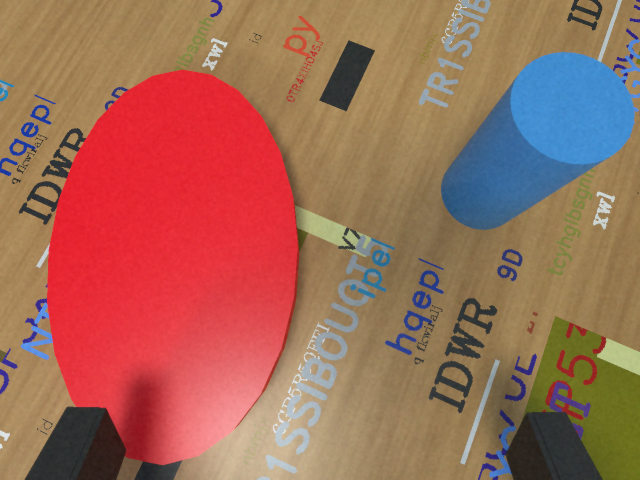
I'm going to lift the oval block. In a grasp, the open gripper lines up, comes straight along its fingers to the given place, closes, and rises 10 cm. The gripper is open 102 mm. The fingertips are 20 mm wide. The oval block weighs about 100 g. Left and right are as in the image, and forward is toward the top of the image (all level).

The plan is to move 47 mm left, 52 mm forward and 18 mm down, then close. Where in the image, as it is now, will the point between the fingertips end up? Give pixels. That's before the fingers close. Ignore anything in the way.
[171, 249]

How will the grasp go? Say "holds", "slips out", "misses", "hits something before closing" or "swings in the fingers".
holds

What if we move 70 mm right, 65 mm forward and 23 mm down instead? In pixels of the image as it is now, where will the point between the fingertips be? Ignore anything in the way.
[523, 213]
